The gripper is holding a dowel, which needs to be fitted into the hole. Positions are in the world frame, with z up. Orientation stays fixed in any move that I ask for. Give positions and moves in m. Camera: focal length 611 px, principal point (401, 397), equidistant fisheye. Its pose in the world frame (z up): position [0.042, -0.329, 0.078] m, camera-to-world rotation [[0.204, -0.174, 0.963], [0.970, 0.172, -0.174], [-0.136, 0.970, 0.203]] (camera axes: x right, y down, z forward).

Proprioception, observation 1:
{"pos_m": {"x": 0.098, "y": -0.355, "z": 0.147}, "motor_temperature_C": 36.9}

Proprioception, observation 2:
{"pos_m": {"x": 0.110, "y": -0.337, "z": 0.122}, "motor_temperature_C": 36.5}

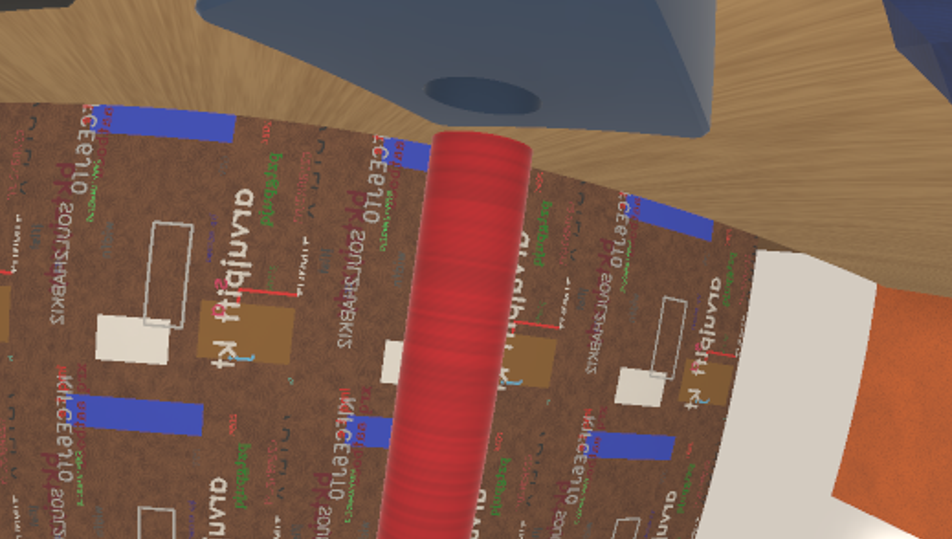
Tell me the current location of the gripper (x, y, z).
{"x": 0.110, "y": -0.337, "z": 0.122}
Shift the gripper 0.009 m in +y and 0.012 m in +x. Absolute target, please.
{"x": 0.122, "y": -0.328, "z": 0.122}
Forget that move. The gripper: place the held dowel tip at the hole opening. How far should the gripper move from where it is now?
{"x": 0.000, "y": -0.001, "z": -0.005}
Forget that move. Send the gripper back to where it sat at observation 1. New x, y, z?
{"x": 0.098, "y": -0.355, "z": 0.147}
